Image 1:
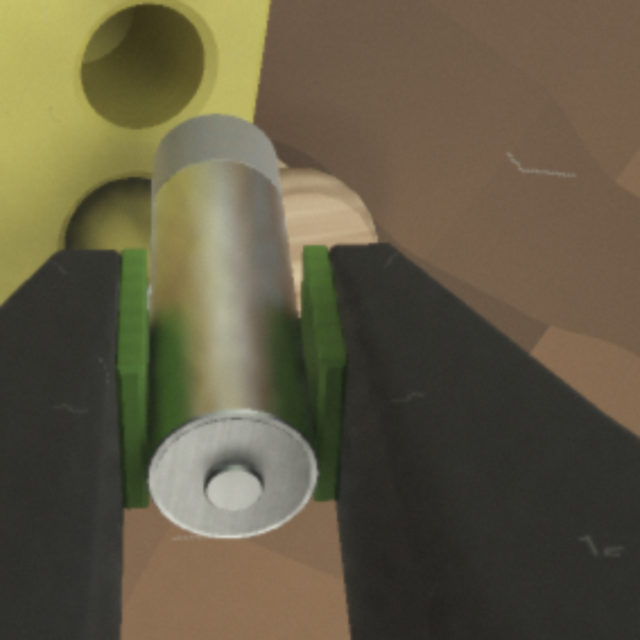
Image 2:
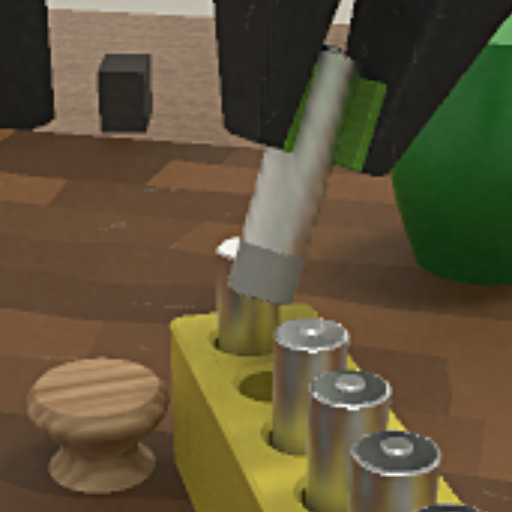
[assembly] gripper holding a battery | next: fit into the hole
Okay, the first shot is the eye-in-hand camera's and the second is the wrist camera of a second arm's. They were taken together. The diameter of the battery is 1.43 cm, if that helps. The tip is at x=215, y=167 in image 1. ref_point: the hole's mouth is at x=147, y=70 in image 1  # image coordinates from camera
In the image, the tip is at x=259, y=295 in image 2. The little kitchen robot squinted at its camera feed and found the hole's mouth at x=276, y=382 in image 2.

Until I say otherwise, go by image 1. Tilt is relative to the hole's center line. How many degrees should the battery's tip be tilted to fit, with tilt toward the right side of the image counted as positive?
-21°
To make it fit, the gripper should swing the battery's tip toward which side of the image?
Left
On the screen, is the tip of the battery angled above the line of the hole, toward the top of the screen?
Yes
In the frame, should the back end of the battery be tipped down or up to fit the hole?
up
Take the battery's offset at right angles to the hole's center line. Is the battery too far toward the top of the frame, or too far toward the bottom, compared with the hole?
Too far toward the bottom
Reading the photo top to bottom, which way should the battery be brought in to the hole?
Toward the top
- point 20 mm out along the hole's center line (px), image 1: x=209, y=127
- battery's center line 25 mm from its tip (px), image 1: x=222, y=298
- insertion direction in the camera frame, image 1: [-0.44, -0.38, 0.82]
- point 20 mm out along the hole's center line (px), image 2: x=277, y=296
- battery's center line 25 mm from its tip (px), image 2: x=293, y=178
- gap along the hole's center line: 18.0 mm
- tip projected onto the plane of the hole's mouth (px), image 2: x=258, y=372
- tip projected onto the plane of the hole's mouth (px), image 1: x=160, y=113
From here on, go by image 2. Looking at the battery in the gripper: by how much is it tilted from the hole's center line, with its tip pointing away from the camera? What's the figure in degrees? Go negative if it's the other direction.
-15
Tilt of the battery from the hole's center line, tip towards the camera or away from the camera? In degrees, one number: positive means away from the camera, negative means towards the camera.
-15
